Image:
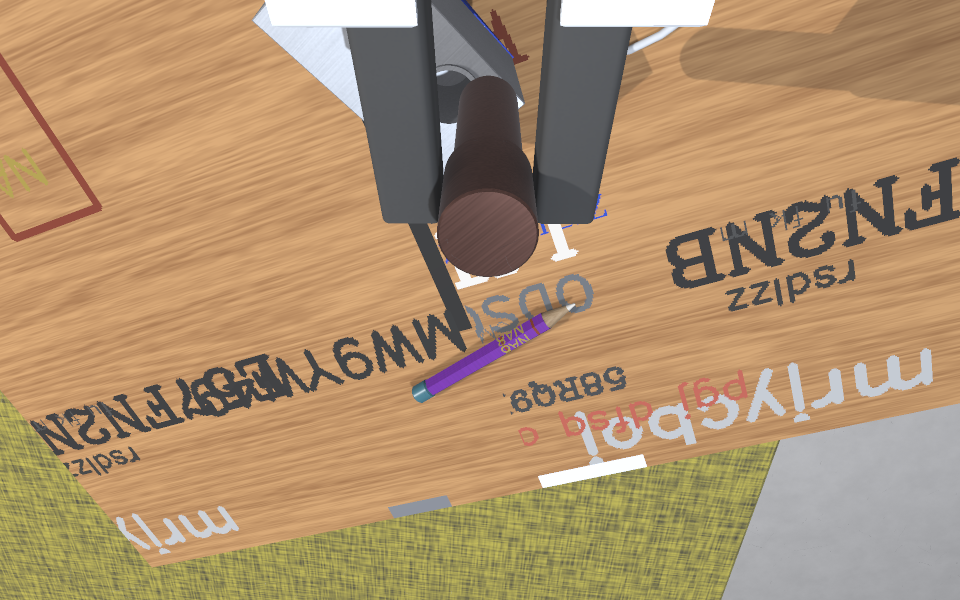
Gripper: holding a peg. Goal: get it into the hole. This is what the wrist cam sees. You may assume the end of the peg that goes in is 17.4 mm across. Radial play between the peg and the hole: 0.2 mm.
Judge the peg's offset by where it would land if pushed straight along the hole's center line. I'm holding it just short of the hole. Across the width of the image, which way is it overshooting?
To the right.
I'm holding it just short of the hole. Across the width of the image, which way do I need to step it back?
To the left.
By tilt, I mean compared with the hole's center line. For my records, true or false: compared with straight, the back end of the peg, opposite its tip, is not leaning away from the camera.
True
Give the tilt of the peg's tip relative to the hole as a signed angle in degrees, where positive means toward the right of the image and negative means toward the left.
+3.7°
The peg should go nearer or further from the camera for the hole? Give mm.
Further, 5 mm.
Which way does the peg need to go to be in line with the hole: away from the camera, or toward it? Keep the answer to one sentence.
It needs to go away from the camera.
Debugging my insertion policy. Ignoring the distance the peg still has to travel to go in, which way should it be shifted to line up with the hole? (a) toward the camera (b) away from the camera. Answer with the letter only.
b
